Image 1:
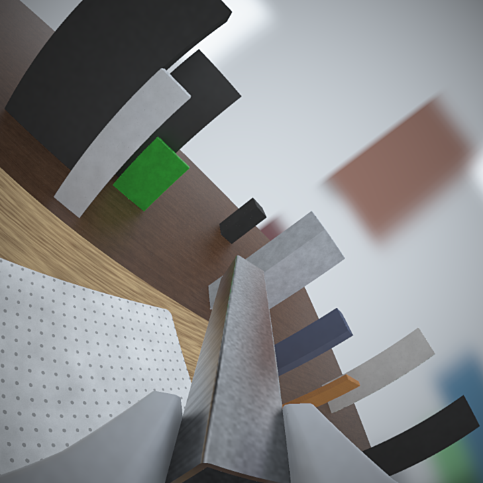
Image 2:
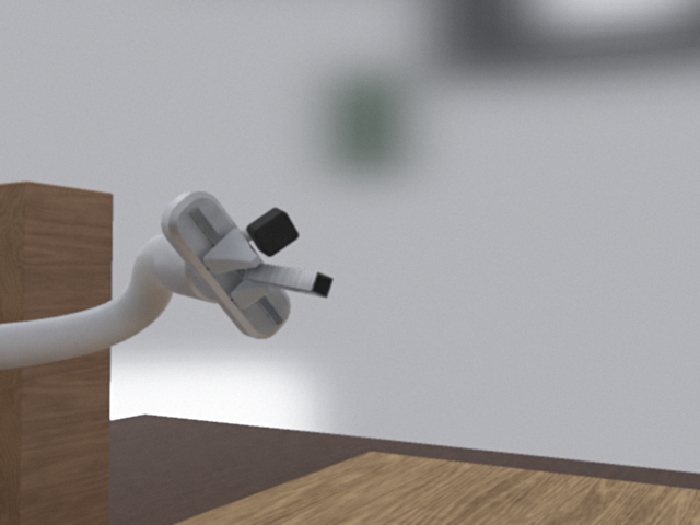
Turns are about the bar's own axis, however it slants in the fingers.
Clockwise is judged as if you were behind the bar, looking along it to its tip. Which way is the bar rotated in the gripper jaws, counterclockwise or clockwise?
clockwise
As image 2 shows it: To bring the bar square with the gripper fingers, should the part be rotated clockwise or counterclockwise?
clockwise
